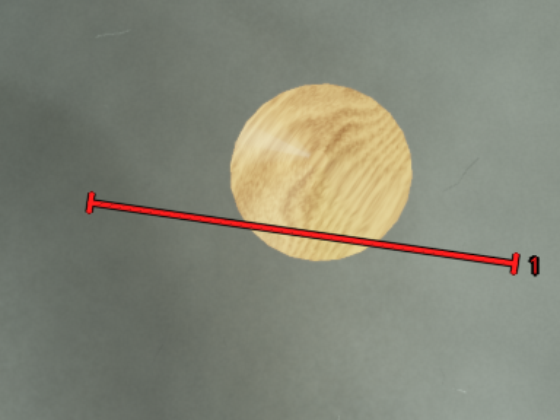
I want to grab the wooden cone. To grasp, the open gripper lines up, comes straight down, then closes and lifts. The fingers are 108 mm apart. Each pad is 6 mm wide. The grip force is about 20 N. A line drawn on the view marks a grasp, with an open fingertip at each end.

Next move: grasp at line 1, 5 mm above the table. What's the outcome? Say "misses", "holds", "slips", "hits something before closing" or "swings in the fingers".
slips
